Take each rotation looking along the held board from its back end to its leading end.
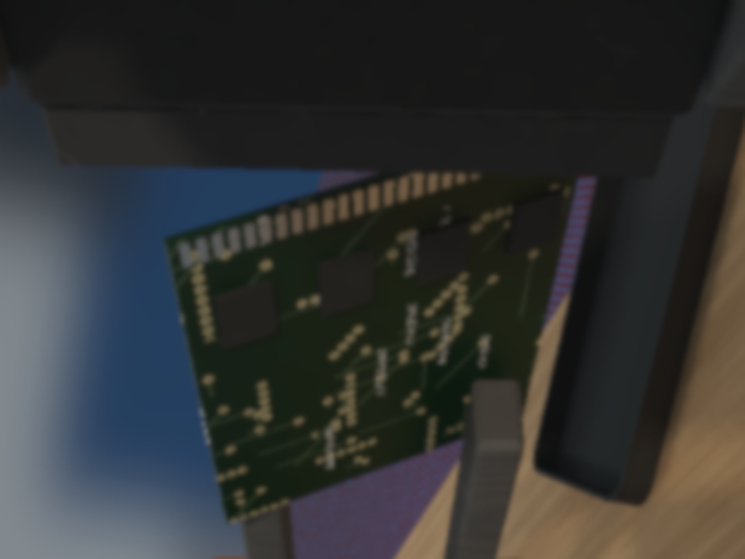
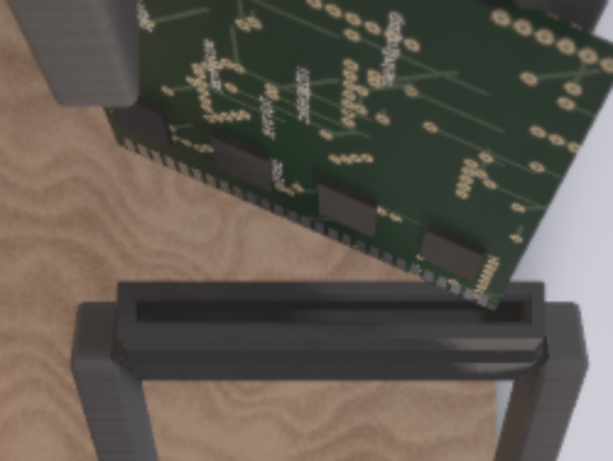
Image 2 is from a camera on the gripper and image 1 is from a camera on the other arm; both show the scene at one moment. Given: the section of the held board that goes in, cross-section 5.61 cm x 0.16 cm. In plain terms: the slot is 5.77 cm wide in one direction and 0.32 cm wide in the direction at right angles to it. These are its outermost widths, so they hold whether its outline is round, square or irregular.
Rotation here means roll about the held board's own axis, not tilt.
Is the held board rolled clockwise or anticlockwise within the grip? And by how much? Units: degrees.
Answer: clockwise, 24 deg
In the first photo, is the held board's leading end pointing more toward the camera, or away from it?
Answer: toward
